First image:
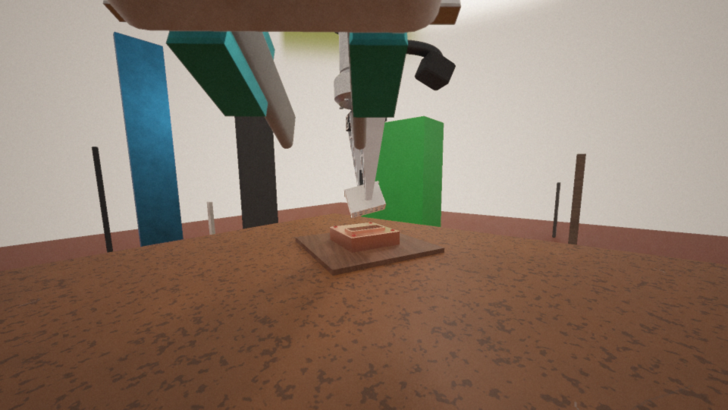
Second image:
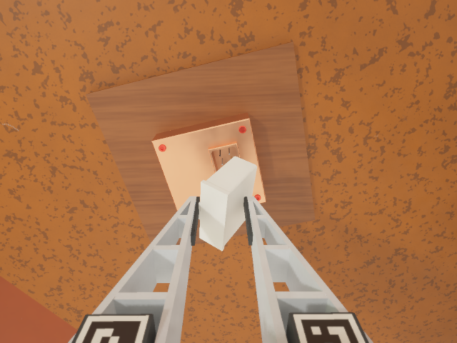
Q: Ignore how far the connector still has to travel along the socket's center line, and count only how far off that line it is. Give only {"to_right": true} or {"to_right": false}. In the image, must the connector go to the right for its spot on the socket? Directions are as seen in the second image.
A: {"to_right": false}
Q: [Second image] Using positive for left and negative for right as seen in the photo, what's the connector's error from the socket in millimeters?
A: -6.3 mm
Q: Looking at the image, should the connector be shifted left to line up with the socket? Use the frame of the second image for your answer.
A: Yes
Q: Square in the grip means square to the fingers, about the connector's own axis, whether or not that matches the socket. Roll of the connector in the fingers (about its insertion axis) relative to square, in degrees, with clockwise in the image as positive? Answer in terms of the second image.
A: 4°
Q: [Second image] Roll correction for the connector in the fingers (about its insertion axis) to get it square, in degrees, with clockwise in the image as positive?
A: -4°
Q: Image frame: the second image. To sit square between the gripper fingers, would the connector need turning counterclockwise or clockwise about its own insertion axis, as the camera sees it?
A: Counterclockwise
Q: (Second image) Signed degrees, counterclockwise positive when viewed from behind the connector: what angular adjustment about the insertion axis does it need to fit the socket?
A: +21
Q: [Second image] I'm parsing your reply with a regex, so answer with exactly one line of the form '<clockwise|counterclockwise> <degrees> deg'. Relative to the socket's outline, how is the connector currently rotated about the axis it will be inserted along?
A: clockwise 21 deg
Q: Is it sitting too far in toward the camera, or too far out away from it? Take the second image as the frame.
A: Too far in toward the camera
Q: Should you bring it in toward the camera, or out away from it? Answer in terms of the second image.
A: Out away from it
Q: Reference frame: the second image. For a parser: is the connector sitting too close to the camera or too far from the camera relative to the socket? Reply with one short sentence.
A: It is too close to the camera.
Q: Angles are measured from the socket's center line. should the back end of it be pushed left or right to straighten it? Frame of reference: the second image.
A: right
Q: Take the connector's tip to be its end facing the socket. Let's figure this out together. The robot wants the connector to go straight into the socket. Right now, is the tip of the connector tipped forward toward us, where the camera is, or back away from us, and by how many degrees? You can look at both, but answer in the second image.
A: Forward toward us, 7 degrees.
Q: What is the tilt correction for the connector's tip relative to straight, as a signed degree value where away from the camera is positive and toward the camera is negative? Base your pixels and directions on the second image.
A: +7°
